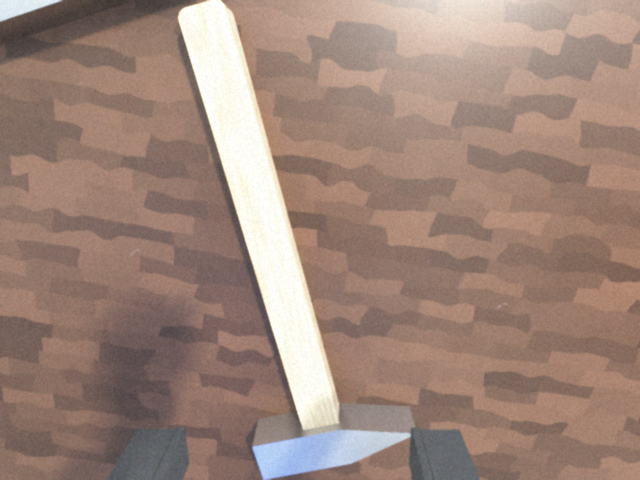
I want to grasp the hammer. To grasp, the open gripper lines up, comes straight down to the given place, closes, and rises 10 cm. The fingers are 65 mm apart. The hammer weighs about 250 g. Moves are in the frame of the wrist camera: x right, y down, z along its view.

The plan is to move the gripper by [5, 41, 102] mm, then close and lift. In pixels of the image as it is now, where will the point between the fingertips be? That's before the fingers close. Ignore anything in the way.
[316, 433]

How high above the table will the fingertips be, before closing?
10 mm

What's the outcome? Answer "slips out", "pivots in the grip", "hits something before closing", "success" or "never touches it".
hits something before closing
